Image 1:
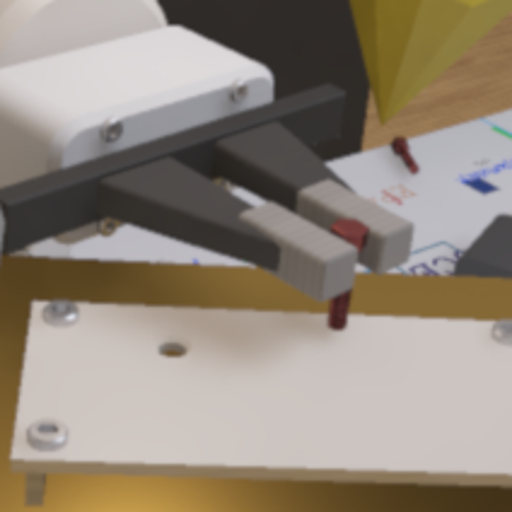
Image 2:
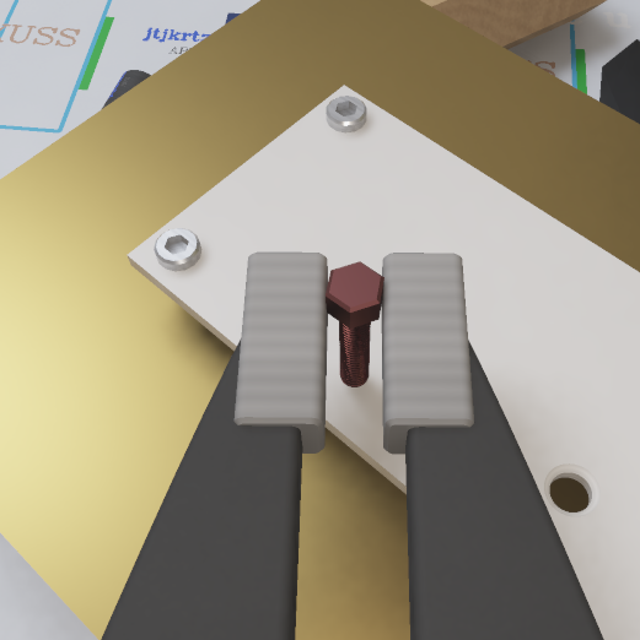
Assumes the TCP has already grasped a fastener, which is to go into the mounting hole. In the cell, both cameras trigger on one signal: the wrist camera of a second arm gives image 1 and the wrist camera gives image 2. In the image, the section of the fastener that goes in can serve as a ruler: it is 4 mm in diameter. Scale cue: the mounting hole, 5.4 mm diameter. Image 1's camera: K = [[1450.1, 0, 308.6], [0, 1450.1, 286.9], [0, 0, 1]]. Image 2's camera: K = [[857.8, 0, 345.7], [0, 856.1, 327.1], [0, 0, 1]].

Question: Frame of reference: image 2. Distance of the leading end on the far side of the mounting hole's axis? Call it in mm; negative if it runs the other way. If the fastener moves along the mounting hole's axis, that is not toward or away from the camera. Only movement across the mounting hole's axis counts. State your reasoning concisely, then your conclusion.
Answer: Image 2: leading end at [354, 375], mounting hole at [572, 489]
Image 1: leading end at [336, 325], mounting hole at [172, 346]
Let g be the gap along the axis, d the offset away from image 2's camera, and s the offset to the right in image 2
s ≈ -31.0 mm
In image 2 it looks -2.4 mm out along the axis: 0.42 g + 0.86 d + 0.29 s = -2.4
In image 1 it looks 6.0 mm out along the axis: 0.84 g - 0.49 d - 0.26 s = 6.0
Solving: g = 1.6 mm, d = 6.9 mm
=> 6.9
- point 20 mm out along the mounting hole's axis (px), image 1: [179, 252]
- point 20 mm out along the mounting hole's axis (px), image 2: [613, 423]
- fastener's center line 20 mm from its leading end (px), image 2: [354, 293]
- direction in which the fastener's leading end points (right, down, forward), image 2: [0.01, 0.52, 0.85]
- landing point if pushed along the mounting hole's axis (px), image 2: [354, 381]
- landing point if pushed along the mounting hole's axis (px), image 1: [335, 333]
